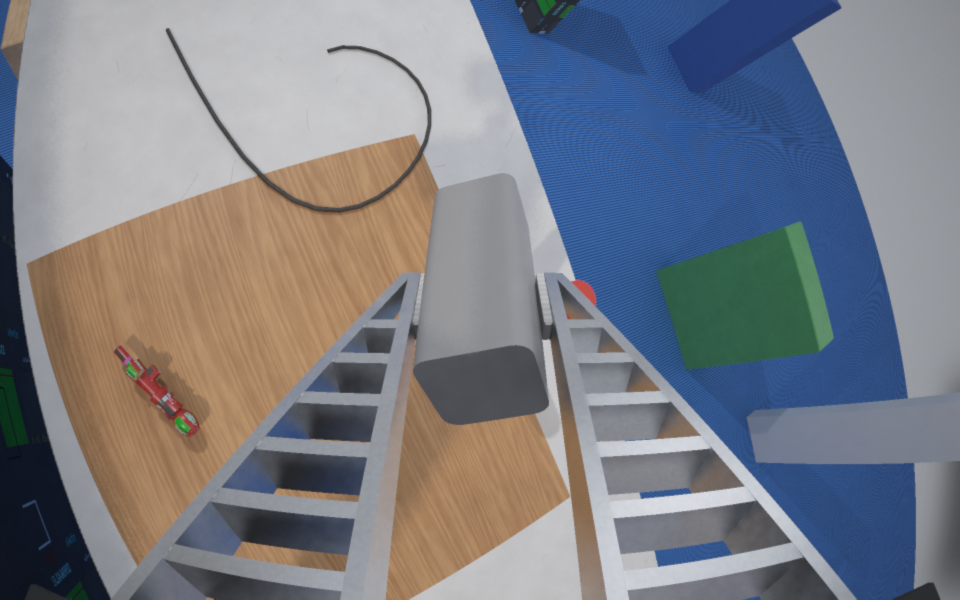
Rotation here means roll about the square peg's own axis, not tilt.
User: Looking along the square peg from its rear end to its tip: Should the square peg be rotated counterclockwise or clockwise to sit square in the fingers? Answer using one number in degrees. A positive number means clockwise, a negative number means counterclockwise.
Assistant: 16
